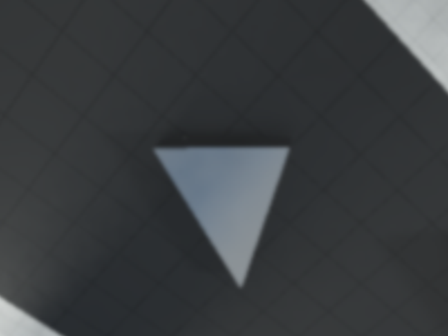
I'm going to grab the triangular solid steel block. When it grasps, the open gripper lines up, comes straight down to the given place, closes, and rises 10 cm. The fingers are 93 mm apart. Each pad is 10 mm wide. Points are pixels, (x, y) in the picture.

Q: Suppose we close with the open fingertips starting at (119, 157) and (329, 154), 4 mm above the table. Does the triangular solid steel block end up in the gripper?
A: Yes
